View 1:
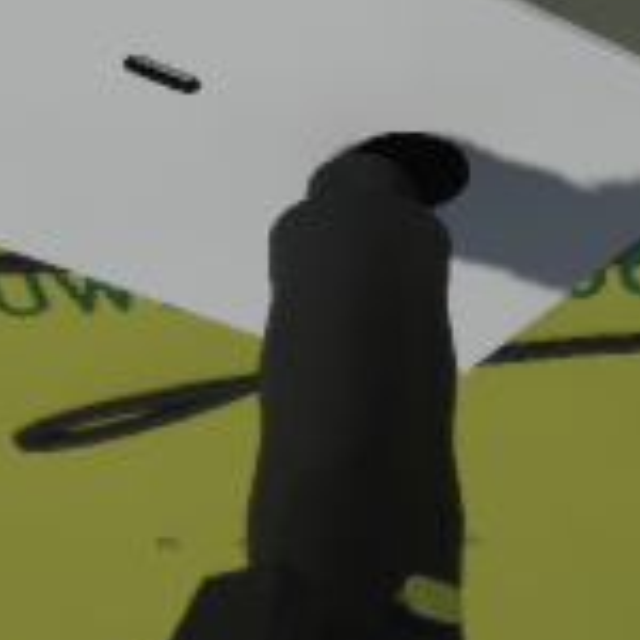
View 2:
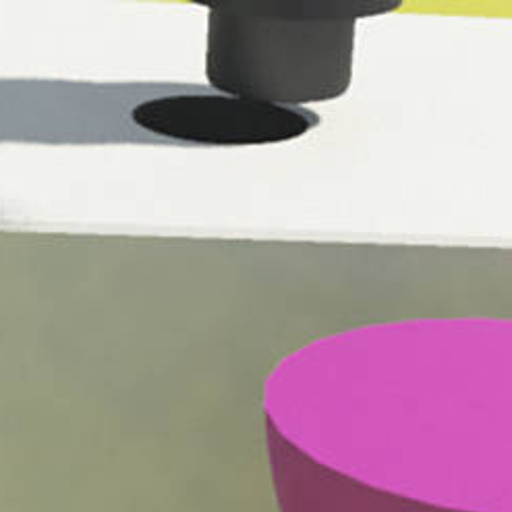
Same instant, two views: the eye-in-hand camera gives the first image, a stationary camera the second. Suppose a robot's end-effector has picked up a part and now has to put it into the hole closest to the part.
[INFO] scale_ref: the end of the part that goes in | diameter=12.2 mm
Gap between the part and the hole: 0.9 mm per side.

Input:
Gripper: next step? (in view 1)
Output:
Shift the part 5.0 mm to the right and 0.9 mm away from the viewer. Then guide it straight in.
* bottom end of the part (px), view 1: x=360, y=186
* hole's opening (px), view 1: x=405, y=173
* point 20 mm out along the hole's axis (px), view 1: x=408, y=331
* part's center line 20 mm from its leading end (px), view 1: x=358, y=349
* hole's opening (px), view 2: x=220, y=119
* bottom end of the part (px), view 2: x=277, y=83
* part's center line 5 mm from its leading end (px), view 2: x=281, y=24
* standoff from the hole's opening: 2.7 mm
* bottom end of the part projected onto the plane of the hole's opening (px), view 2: x=275, y=115
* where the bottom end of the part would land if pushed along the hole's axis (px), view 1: x=361, y=167
